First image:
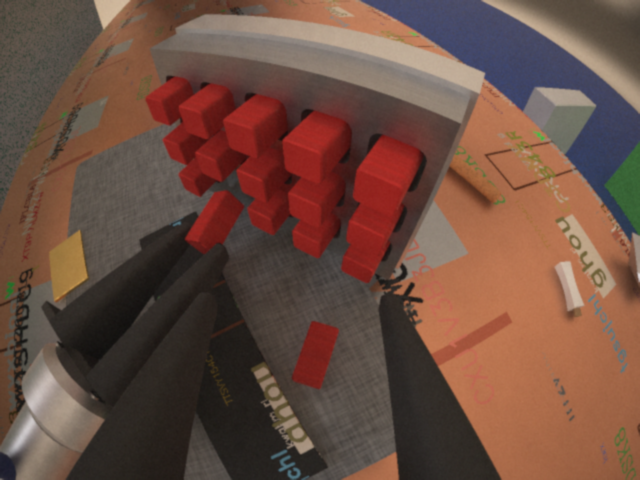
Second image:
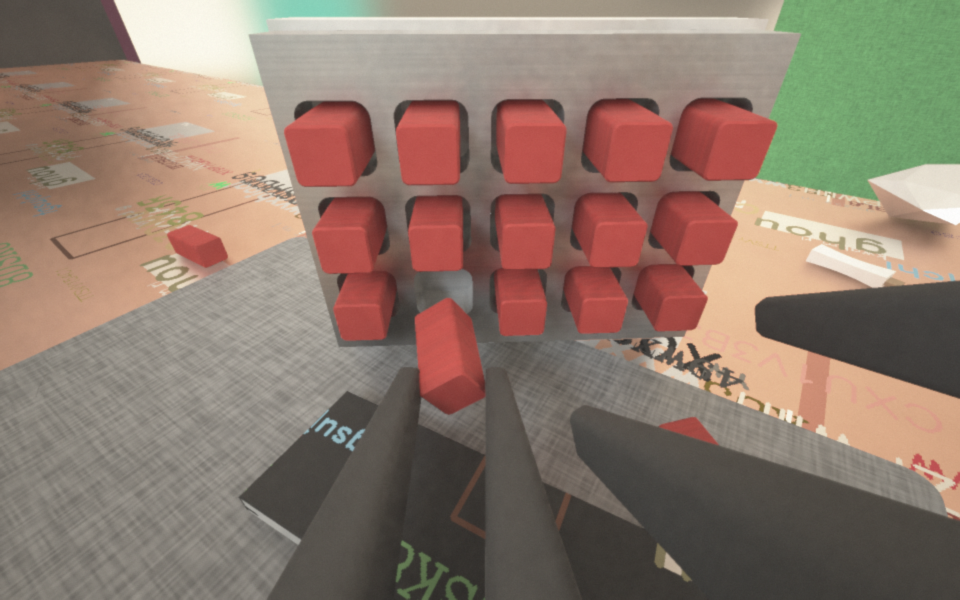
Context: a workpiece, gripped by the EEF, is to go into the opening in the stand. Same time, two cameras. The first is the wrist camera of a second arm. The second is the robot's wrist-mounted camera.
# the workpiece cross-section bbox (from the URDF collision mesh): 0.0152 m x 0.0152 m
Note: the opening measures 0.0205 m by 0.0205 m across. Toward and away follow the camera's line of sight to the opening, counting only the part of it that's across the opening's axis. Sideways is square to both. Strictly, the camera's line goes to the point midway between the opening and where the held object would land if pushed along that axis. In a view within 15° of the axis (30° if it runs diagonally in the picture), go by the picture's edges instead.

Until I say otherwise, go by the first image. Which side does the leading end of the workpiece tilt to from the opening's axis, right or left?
left

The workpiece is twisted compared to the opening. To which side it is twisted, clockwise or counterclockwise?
Counterclockwise

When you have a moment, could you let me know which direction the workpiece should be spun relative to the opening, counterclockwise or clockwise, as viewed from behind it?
Clockwise

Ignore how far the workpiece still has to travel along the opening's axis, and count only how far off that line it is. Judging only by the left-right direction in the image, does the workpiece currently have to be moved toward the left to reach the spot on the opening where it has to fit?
Yes

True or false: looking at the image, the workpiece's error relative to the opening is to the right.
True

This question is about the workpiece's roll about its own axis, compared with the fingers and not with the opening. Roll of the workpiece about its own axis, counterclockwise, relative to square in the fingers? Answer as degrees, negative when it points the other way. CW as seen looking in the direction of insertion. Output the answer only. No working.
31

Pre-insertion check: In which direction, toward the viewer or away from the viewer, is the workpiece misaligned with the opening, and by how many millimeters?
Away from the viewer, 2.7 mm

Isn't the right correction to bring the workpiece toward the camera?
Yes

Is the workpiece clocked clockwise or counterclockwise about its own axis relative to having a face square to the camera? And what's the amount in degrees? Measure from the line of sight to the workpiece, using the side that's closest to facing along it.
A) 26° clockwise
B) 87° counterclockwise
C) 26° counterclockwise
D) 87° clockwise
A

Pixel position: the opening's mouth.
[239, 183]

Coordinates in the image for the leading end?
[229, 199]

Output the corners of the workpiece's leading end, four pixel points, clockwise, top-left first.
[214, 192], [228, 190], [244, 206], [230, 207]

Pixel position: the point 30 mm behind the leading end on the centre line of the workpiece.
[202, 244]

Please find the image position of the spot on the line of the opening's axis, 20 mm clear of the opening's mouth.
[216, 207]

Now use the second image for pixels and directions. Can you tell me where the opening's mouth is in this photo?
[444, 293]

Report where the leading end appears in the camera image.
[443, 318]

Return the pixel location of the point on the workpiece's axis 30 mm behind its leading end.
[453, 389]

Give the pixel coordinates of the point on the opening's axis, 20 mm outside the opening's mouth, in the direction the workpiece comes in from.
[441, 329]

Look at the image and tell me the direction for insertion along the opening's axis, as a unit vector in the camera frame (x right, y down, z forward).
[-0.05, -0.59, 0.81]

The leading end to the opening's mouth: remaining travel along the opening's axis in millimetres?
10.2 mm

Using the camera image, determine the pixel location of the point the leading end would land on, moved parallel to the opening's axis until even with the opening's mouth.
[444, 300]

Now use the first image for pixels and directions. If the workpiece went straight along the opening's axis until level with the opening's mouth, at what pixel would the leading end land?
[240, 187]

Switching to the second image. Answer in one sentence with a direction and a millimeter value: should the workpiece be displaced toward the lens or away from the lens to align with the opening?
It should be displaced 3.3 mm toward the lens.

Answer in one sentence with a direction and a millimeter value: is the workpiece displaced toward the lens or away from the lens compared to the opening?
It is displaced 3.3 mm away from the lens.
